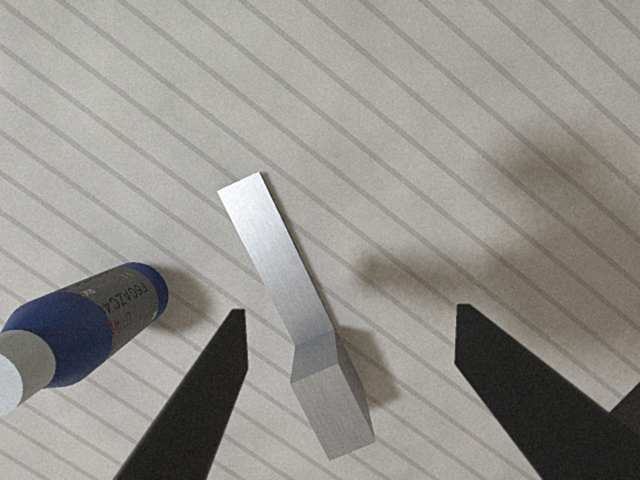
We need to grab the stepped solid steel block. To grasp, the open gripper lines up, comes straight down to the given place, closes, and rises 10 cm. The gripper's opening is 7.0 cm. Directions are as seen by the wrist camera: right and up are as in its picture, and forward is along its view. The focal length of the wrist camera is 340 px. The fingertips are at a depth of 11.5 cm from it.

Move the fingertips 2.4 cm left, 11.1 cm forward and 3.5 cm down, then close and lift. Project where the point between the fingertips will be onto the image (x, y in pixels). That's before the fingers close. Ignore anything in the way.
(300, 342)

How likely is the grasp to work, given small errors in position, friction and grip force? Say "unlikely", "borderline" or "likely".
likely

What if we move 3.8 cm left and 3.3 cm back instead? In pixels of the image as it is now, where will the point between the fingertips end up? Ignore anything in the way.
(204, 376)
